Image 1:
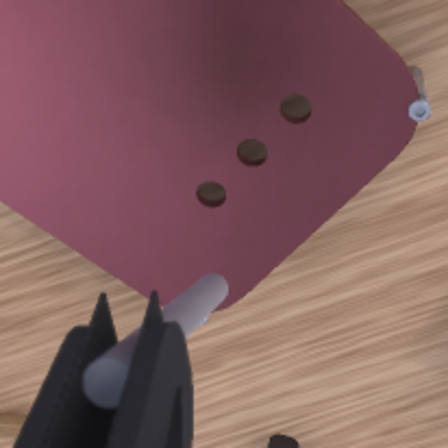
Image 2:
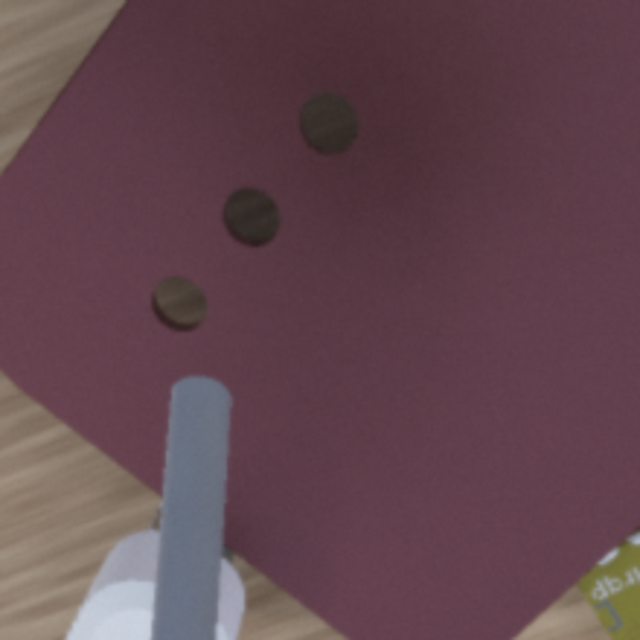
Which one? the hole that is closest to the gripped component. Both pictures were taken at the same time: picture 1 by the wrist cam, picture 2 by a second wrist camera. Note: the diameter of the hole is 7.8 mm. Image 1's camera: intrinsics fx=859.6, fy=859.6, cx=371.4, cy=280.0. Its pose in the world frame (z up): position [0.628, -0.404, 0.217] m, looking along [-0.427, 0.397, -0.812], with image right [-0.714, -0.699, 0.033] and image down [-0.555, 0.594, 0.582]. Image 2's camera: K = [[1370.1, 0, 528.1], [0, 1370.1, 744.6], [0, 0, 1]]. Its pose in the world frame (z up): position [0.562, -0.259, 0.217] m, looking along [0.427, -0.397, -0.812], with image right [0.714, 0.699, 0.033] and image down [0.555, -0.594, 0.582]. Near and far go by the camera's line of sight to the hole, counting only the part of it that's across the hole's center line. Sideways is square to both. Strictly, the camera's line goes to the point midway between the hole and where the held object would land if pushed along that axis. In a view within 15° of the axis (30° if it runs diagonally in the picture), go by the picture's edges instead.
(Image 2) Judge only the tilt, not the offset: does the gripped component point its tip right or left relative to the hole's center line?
Left
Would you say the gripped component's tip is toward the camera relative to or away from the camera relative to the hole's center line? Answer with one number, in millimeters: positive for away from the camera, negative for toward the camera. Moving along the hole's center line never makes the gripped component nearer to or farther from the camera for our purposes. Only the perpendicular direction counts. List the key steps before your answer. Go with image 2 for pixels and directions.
Image 2: tip at (201, 396), hole at (251, 217)
Image 1: tip at (213, 288), hole at (252, 153)
Let g be the gap along the axis, d the offset away from image 2's camera, and s the offset to the right in image 2
s ≈ 3.2 mm
In image 2 it looks 17.8 mm out along the axis: 0.29 g + 0.96 d - 0.03 s = 17.8
In image 1 it looks 26.9 mm out along the axis: 0.47 g - 0.85 d - 0.26 s = 26.9
Solving: g = 60.0 mm, d = 0.5 mm
So: 0.5
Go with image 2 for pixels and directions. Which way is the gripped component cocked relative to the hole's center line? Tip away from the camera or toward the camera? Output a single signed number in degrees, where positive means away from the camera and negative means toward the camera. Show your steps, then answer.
Tip at (201, 396)
20 mm back along its center line: (189, 558)
If it were straight, that would be at (165, 480)
The difference has a component of 71.9 px away from the camera
At about 9.51 px/mm, that's 71.9 / 9.51 = 7.6 mm
Its rear end leans asin(7.6 / 20) = 22° that way, so its tip points toward the camera
So: -22
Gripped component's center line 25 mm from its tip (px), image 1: (186, 312)
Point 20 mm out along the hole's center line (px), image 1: (245, 192)
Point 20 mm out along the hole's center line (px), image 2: (230, 260)
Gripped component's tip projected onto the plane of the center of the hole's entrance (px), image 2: (272, 231)
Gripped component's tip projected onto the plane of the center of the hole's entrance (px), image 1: (241, 146)
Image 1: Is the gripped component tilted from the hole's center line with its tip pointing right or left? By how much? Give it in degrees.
Right, 8°
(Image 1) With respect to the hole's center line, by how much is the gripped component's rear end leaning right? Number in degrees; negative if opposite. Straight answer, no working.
-8
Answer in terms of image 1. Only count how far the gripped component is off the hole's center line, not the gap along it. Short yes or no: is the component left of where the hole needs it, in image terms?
Yes
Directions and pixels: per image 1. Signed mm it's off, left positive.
3.0 mm
